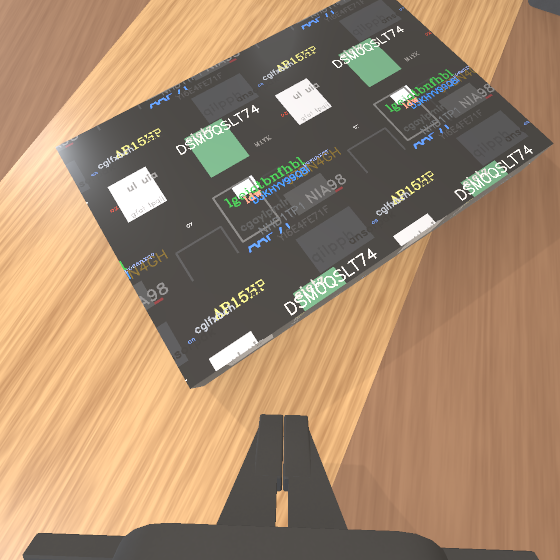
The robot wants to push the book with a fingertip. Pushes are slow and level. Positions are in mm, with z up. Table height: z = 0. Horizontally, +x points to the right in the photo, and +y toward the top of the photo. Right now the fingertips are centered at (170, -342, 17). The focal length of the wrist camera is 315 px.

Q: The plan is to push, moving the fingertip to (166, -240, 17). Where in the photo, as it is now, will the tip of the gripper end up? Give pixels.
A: (275, 203)

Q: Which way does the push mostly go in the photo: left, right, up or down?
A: up

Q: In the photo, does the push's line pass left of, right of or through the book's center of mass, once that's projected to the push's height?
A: Left of it

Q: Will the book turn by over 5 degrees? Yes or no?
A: Yes

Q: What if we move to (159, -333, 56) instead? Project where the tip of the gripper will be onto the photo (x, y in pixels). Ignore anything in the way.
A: (250, 409)

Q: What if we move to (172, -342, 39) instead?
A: (290, 430)
